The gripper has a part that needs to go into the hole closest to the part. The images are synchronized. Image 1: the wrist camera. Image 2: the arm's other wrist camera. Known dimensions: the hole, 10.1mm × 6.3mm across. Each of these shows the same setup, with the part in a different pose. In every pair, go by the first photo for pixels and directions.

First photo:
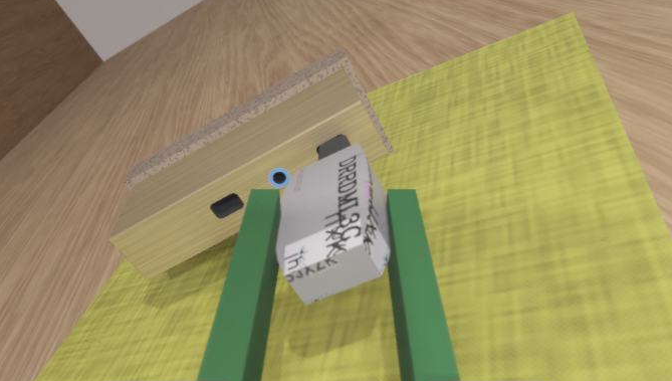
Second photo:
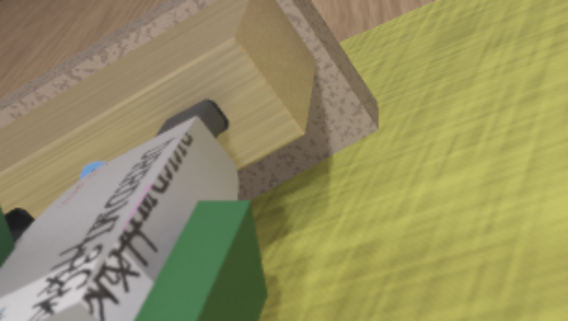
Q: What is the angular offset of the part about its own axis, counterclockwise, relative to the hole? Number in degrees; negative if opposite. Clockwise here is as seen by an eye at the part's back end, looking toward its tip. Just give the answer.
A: 0
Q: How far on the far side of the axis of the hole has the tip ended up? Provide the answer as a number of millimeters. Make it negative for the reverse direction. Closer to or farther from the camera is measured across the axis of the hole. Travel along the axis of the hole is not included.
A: -1.3
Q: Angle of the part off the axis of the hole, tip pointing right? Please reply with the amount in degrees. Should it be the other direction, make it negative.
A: 8
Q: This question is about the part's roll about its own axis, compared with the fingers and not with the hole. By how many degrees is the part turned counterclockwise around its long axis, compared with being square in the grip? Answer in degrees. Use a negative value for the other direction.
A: 27
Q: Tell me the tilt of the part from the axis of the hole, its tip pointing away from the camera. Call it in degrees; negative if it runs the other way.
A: -1
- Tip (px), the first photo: [335, 146]

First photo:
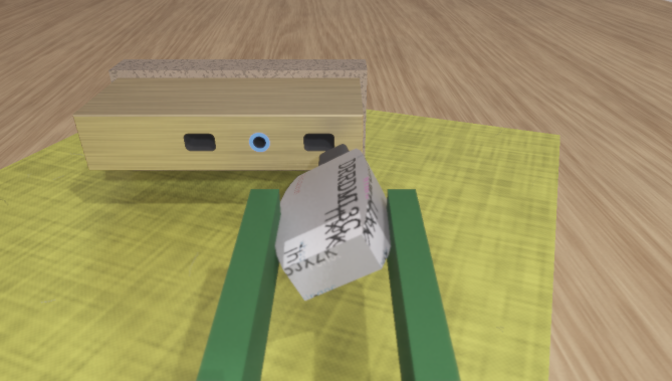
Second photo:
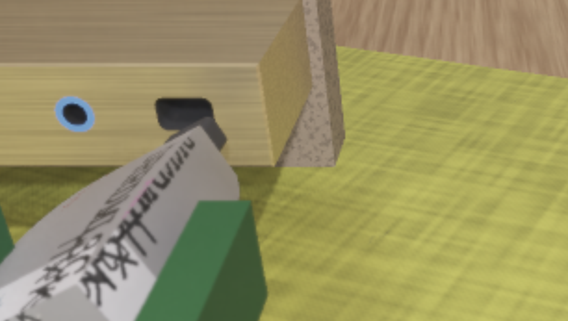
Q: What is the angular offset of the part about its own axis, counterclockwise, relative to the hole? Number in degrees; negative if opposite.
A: 27
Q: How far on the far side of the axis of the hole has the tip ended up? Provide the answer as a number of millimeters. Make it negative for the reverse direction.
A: -0.5
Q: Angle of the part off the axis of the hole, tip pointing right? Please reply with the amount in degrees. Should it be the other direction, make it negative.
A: 0
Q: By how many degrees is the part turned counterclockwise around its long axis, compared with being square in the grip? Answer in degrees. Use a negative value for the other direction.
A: 27
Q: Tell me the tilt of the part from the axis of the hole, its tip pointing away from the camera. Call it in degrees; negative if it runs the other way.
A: 3
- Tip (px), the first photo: [335, 155]
